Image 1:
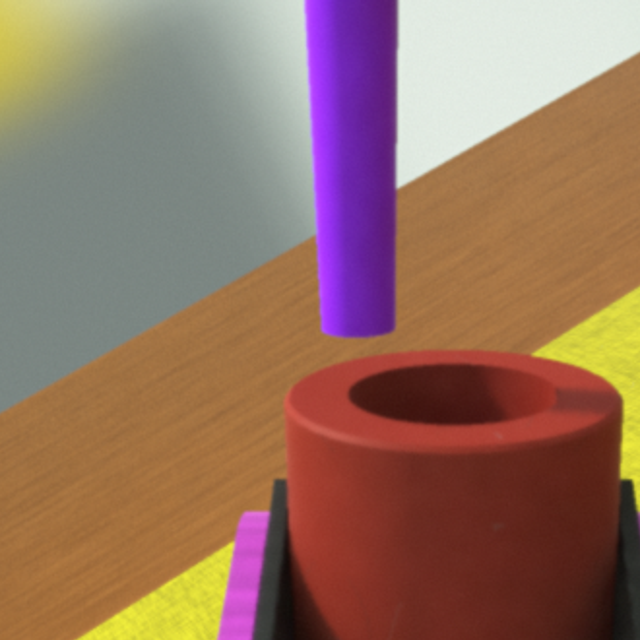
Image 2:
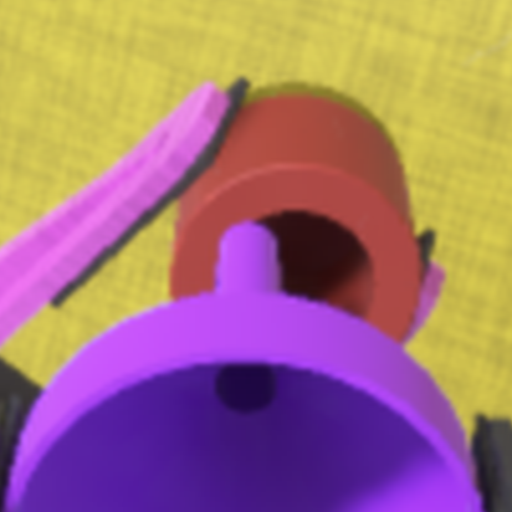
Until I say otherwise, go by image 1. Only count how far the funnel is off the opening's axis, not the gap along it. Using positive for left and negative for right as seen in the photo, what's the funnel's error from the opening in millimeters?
+7 mm
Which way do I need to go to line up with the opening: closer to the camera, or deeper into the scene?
Closer to the camera.
